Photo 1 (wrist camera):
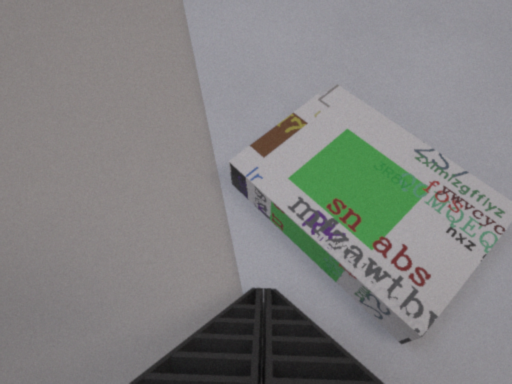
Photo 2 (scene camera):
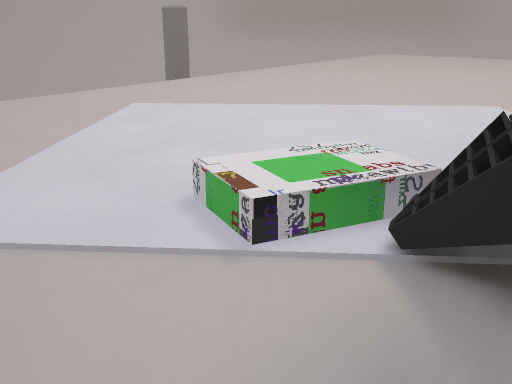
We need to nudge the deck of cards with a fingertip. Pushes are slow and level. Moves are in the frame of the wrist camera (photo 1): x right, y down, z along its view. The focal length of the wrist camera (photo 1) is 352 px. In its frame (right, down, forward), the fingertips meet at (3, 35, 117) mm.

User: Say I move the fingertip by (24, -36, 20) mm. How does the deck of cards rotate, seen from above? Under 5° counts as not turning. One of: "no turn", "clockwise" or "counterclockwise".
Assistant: clockwise
